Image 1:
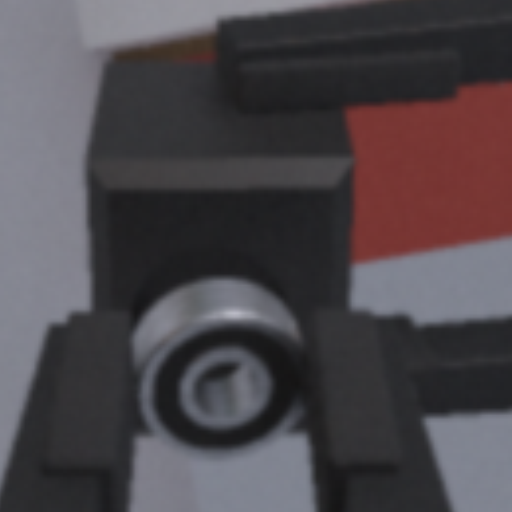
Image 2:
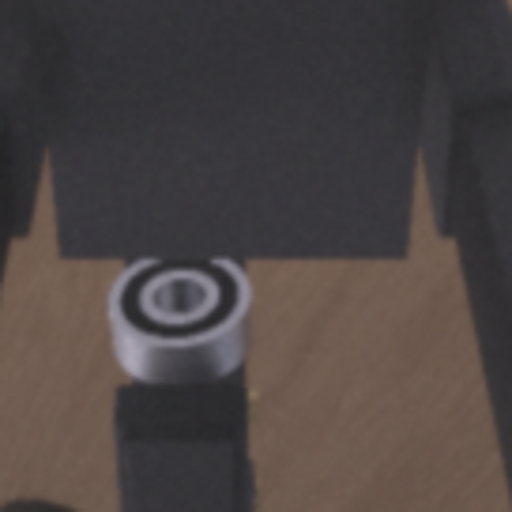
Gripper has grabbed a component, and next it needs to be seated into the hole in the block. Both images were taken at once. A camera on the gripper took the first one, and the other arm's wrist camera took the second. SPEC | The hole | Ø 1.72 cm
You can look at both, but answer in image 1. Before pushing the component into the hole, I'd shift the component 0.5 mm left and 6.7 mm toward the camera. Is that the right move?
Not yet. That move goes the wrong way. Swing the component's rear end 9° left and 4° toward the camera, pivoting on its leading end. Move the component 0.5 mm left and 6.7 mm away from the camera. Then slide it straight in.
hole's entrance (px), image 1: [209, 317]
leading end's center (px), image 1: [215, 354]
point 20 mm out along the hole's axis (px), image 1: [209, 410]
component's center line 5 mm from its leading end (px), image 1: [223, 382]
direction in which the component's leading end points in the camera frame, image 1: [-0.16, -0.48, 0.86]
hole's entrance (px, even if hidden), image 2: [238, 162]
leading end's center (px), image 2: [179, 296]
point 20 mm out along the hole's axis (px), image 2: [237, 287]
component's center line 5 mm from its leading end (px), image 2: [182, 329]
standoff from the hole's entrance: 20.9 mm
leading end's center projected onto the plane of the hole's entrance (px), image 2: [175, 167]
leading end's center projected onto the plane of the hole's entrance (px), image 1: [215, 261]
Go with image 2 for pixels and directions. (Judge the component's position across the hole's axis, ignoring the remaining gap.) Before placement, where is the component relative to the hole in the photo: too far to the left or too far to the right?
It's too far to the left.
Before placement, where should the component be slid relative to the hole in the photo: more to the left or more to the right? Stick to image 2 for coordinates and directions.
It should be slid more to the right.
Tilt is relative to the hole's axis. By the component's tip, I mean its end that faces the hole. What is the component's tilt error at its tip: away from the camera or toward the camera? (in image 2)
The tip is off by 9° away from the camera.
